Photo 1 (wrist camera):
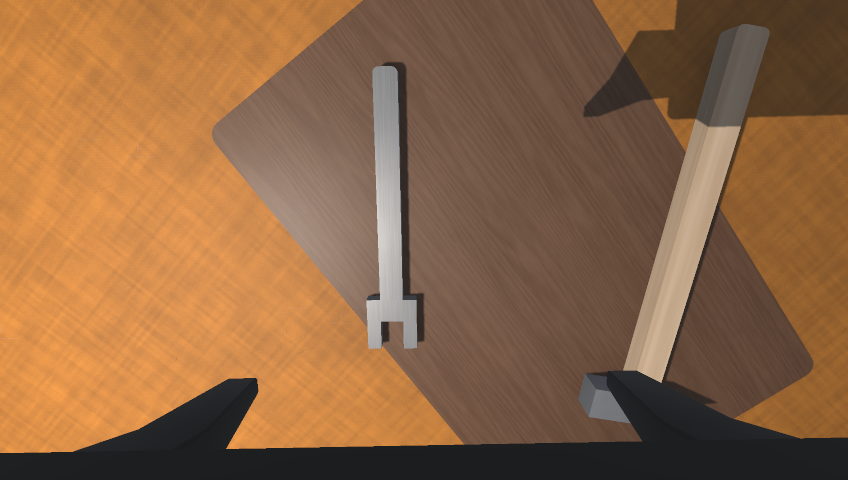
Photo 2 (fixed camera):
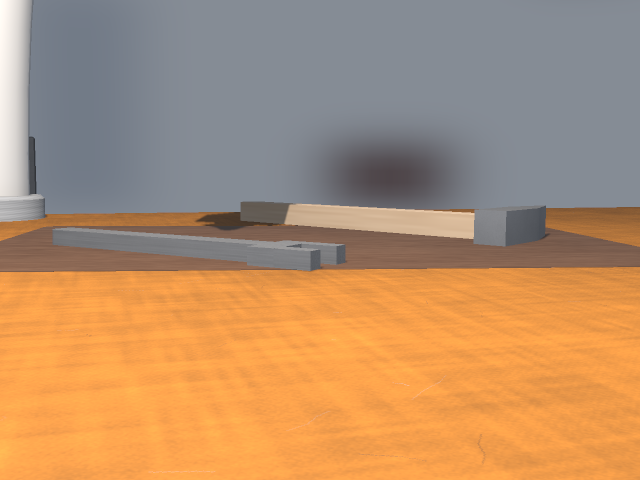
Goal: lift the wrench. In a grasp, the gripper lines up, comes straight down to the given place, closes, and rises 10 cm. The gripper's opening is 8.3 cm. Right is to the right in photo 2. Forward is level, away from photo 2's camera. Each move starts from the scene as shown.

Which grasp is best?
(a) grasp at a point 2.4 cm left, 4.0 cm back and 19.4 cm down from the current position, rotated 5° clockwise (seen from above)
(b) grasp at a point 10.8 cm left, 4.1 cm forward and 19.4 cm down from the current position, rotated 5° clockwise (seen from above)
(a)
